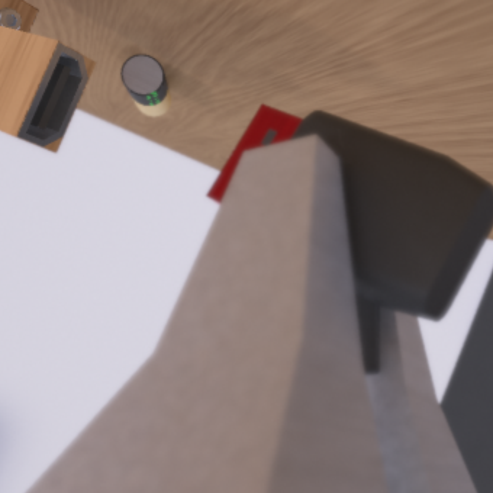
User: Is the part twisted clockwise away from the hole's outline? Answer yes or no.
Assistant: Yes
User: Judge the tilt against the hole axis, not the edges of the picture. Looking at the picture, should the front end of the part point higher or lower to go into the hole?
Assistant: lower
